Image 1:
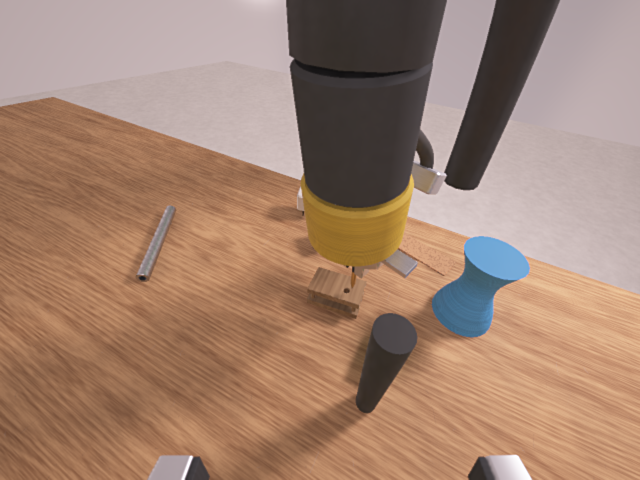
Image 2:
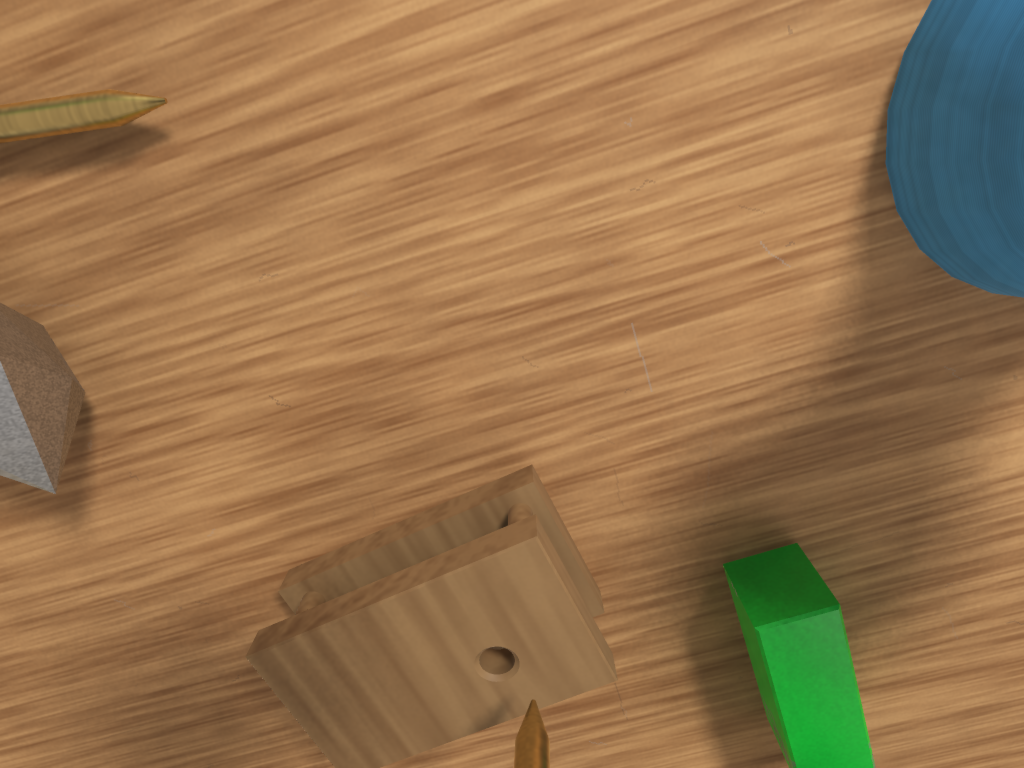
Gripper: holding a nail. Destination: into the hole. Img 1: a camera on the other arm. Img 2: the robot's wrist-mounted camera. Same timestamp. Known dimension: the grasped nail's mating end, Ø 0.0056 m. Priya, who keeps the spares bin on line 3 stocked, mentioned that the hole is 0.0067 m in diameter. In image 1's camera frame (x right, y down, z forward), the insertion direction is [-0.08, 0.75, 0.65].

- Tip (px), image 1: [352, 288]
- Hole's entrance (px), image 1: [346, 290]
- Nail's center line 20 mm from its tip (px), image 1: [354, 275]
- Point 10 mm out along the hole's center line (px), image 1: [347, 284]
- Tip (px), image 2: [533, 701]
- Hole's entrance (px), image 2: [496, 664]
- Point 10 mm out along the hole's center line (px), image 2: [496, 708]
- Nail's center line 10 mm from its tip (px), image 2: [532, 750]
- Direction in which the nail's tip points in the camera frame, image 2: [0.05, -0.33, 0.94]
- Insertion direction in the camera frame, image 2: [0.00, -0.36, 0.93]
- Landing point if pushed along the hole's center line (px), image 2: [531, 661]
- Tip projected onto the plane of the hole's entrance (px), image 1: [351, 293]

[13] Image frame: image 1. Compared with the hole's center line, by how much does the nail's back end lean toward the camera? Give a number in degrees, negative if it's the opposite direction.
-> -3

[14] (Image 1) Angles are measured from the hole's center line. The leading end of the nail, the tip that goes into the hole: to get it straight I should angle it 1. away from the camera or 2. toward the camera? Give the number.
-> 1

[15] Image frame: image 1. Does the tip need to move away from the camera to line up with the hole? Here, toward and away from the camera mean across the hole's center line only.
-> Yes

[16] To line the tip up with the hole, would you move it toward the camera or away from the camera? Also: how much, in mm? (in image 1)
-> Away, 3.0 mm

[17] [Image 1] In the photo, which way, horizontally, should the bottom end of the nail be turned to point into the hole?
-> Left

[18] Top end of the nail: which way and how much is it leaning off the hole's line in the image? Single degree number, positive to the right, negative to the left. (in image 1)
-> -2°

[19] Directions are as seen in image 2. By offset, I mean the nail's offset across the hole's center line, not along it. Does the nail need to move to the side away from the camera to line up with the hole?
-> Yes

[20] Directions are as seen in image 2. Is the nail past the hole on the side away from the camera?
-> No
